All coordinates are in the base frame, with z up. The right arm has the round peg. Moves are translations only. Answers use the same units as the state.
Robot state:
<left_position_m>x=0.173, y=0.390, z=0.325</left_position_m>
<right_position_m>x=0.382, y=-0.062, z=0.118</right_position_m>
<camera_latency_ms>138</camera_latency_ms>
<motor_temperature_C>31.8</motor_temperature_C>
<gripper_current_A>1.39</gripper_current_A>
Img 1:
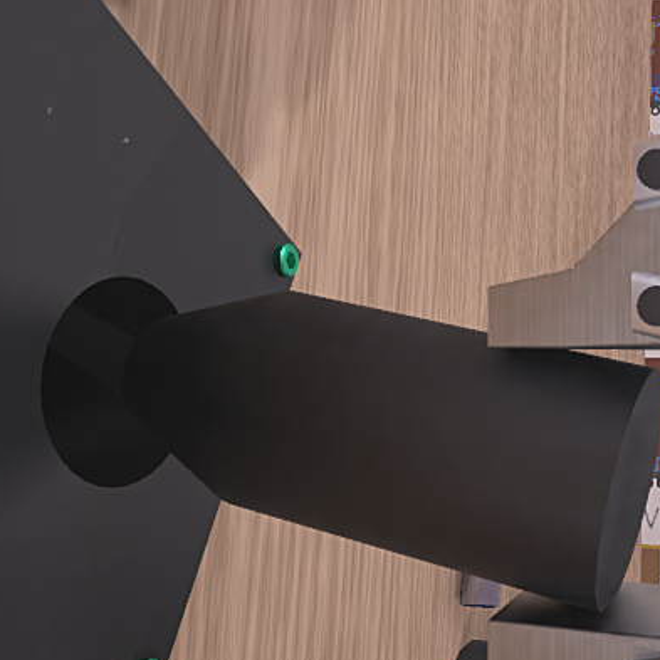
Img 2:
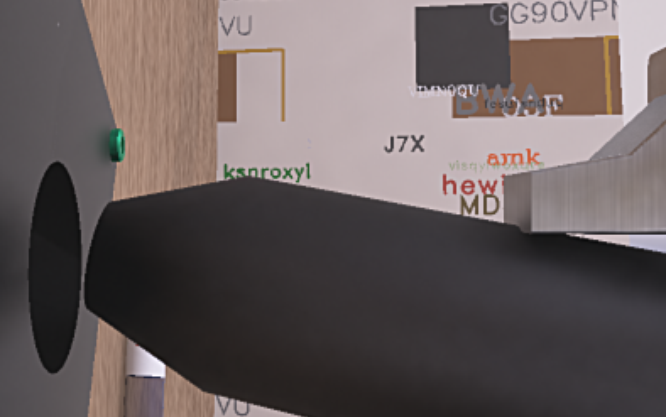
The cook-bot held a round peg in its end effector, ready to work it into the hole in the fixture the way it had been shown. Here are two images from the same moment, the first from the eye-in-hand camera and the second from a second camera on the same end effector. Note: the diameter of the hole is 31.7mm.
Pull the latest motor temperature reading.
31.8 C

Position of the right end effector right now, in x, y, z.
x=0.382, y=-0.062, z=0.118

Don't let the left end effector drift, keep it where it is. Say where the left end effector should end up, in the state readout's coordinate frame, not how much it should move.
x=0.173, y=0.390, z=0.325
